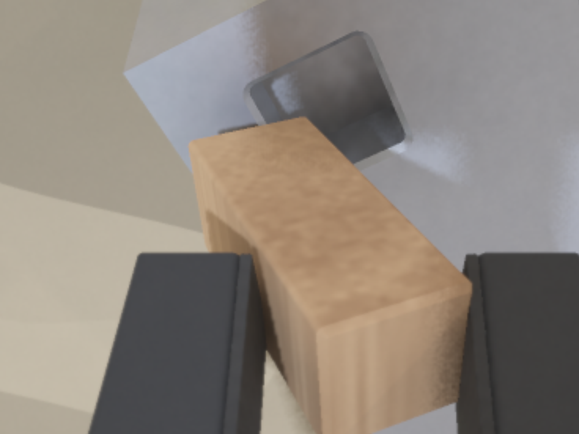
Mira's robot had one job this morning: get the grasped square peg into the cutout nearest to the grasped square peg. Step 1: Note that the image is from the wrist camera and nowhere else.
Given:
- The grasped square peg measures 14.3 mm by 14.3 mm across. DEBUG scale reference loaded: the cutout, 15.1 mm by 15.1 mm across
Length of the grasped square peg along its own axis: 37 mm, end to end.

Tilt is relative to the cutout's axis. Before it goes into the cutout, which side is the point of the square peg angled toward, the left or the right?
It's angled toward the left.

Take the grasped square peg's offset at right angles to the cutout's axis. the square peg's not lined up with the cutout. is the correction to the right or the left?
to the right

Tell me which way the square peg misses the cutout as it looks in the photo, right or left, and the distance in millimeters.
Left, 10.1 millimeters

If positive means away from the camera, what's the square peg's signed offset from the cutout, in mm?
+3.9 mm

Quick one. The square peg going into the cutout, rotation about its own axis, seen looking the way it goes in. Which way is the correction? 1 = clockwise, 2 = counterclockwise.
2
